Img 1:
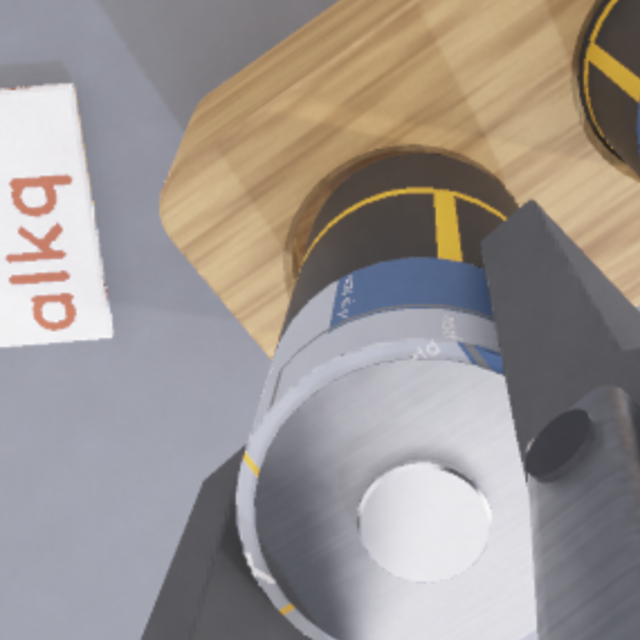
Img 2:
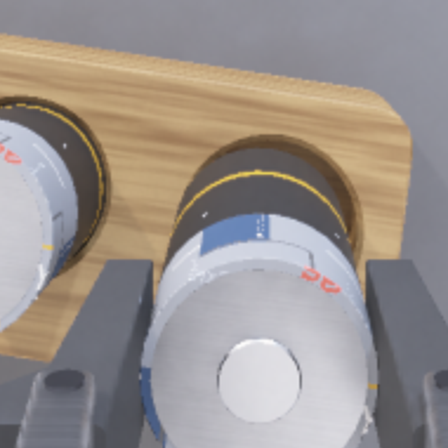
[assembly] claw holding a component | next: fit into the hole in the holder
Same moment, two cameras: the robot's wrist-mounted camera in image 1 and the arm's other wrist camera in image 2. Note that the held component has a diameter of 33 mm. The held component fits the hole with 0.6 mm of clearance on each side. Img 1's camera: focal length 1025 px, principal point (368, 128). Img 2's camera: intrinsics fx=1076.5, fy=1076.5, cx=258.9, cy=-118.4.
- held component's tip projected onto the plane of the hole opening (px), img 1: (418, 255)
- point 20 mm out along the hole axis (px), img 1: (422, 328)
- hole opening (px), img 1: (408, 263)
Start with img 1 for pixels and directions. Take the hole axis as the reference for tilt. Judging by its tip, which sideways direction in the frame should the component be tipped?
Left
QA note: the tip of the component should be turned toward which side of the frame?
Left
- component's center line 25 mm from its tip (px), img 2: (259, 280)
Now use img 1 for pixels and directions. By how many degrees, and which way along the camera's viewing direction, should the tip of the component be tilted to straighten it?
4° toward the camera
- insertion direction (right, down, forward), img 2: [0.03, 0.11, 0.99]
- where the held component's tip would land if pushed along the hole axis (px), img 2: (259, 229)
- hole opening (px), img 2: (270, 229)
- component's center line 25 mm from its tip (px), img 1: (421, 337)
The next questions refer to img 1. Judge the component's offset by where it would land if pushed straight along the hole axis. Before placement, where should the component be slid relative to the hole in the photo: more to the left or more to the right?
It should be slid more to the left.
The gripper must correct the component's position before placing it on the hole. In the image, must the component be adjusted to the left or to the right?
To the left
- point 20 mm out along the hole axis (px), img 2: (267, 253)
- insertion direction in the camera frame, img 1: [-0.05, -0.29, 0.96]
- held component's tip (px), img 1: (420, 263)
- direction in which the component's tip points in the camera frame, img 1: [0.04, -0.23, 0.97]
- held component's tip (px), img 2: (259, 232)
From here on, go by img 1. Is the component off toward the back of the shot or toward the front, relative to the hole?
Toward the front
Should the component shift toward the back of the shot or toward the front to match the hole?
Toward the back
